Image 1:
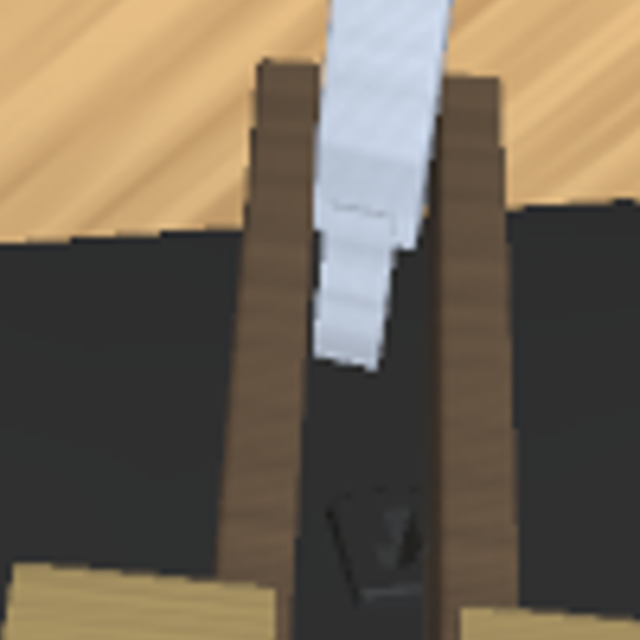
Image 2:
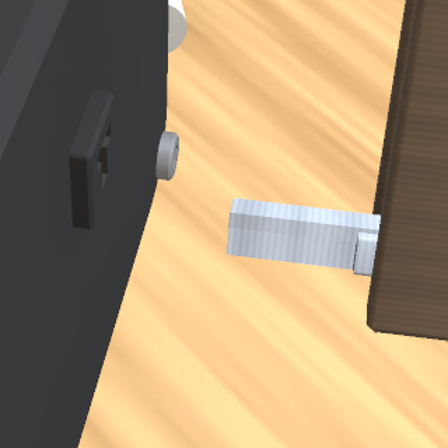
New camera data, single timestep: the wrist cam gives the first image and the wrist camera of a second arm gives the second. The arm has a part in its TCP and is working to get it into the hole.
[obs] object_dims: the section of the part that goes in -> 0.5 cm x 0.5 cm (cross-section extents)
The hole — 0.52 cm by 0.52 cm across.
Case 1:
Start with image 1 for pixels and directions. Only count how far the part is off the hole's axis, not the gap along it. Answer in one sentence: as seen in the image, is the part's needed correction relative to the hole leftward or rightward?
Its needed correction is rightward.

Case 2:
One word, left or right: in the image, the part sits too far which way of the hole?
left

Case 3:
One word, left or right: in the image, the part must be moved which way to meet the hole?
right

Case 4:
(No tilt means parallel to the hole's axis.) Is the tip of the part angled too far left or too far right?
Too far right

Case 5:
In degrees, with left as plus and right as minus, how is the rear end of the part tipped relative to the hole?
+3°

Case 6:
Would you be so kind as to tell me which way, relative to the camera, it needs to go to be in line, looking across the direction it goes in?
Toward the camera

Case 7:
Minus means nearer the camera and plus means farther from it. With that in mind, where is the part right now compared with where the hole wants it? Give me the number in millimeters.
+7.6 mm

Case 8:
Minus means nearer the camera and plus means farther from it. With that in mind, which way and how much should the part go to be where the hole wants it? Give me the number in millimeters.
-7.6 mm

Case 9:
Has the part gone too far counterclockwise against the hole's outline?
No

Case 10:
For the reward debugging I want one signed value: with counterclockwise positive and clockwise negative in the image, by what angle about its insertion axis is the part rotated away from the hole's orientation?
-26°
